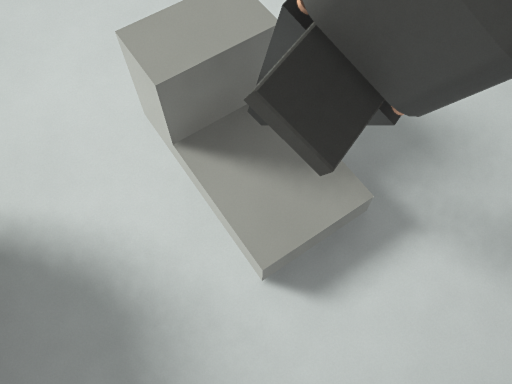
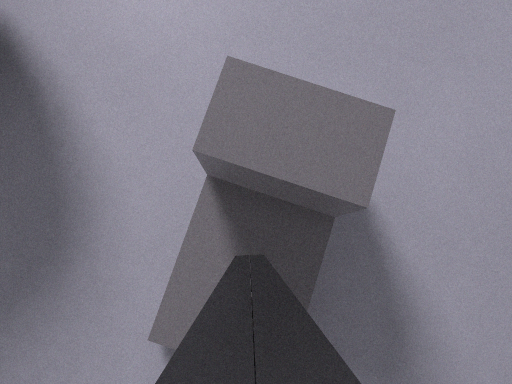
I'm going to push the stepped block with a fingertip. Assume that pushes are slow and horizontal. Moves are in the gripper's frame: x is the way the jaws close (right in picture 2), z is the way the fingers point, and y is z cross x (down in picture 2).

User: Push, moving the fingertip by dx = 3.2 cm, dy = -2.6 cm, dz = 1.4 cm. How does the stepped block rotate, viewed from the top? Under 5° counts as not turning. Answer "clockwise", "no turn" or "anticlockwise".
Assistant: anticlockwise

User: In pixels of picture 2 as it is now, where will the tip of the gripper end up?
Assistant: [339, 172]
